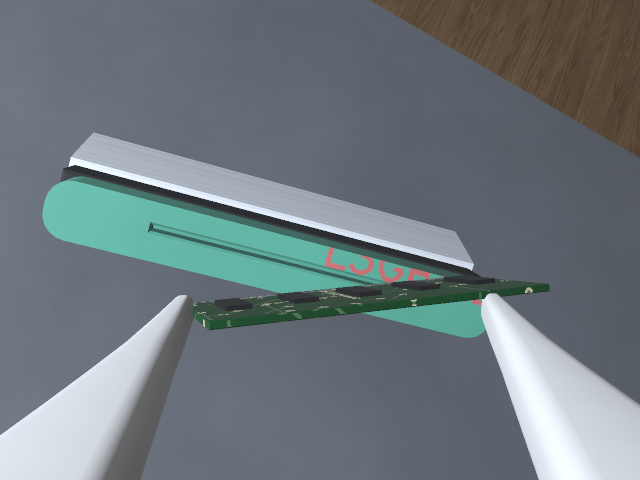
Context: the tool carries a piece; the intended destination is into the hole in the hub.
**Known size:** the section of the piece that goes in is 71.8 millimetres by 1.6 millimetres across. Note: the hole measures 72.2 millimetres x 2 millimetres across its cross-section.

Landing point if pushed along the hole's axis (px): [314, 261]
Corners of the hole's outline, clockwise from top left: [155, 225], [384, 283], [382, 289], [154, 232]
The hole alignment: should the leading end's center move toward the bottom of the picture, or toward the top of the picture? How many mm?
Up, 1 mm
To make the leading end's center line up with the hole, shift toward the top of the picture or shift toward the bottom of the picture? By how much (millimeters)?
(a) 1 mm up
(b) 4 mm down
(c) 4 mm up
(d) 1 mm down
a
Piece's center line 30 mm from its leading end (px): [381, 302]
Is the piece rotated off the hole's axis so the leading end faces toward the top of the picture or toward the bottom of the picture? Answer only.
Down
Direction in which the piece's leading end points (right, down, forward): [-0.32, 0.01, 0.95]
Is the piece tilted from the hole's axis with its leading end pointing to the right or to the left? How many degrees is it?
Left, 10.9°
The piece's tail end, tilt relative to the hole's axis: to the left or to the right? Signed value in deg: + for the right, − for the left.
10.9
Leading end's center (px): [332, 291]
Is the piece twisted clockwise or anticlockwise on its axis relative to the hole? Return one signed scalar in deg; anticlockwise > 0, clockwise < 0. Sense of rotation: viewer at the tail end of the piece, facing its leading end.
17.7
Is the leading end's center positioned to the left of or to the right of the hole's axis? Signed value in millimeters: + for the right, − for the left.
12
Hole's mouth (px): [272, 258]
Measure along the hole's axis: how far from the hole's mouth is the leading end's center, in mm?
Hard to tell from nearly end-on: probably 25 to 45 mm. A look from the side would settle it.
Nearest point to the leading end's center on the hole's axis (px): [281, 288]
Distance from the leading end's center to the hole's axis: 12 mm
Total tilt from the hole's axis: 15.1°
